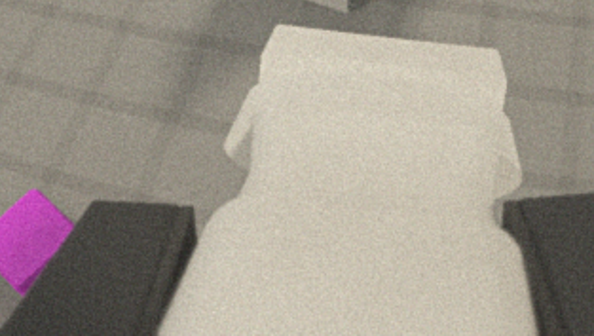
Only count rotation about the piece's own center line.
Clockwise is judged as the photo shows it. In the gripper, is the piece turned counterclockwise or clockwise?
Clockwise
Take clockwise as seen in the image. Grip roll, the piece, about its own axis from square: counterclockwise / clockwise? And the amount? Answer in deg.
7 degrees clockwise
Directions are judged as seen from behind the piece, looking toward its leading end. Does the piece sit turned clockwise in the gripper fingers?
Yes
